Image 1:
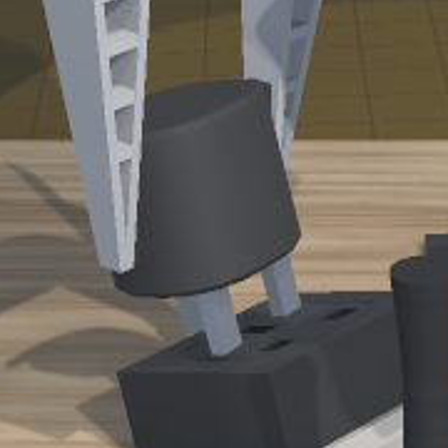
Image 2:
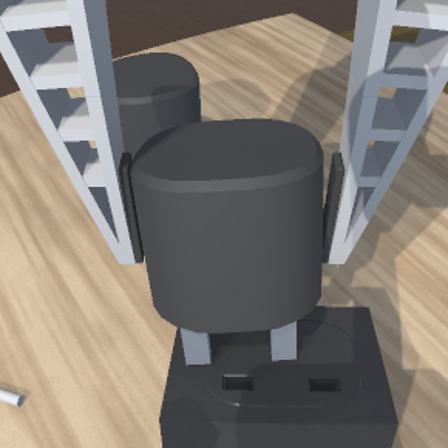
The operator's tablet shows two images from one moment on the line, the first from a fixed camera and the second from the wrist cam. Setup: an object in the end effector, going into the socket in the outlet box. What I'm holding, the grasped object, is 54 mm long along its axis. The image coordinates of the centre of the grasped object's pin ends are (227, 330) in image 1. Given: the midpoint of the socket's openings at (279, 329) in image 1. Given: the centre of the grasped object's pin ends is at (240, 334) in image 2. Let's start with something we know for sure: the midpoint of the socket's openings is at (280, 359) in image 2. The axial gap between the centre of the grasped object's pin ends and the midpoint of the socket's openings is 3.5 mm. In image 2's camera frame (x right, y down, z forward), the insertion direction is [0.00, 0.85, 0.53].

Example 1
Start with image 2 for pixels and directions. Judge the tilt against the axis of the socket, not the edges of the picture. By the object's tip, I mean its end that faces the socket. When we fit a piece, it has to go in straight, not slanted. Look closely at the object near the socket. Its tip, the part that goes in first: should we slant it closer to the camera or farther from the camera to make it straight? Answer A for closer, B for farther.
A

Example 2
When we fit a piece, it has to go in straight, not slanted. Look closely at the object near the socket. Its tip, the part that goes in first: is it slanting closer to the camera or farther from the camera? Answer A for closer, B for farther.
B

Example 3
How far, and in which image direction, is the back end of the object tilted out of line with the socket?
4° to the left

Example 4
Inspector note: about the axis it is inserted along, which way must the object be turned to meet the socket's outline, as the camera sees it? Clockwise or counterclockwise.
clockwise

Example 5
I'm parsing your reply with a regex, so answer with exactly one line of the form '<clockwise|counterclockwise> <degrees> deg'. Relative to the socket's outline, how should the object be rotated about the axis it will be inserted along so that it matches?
clockwise 2 deg

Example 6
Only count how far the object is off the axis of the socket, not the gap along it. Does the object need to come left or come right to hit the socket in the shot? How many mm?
Right, 11 mm

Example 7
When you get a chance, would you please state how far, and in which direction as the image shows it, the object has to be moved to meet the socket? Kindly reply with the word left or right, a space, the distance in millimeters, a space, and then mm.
right 11 mm

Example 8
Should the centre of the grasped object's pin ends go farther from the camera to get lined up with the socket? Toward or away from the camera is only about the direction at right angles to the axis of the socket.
No

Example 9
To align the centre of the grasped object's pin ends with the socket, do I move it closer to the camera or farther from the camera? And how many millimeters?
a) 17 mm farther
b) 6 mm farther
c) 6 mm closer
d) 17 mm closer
c
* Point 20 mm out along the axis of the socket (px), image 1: (260, 246)
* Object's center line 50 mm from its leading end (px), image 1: (173, 125)
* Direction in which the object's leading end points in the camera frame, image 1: [0.23, 0.95, 0.18]
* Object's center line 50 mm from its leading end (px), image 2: (227, 163)
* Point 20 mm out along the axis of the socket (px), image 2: (284, 297)
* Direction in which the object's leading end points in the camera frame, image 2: [0.07, 0.82, 0.57]
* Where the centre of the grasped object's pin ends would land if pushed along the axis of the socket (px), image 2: (240, 344)
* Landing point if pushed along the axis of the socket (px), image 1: (230, 345)
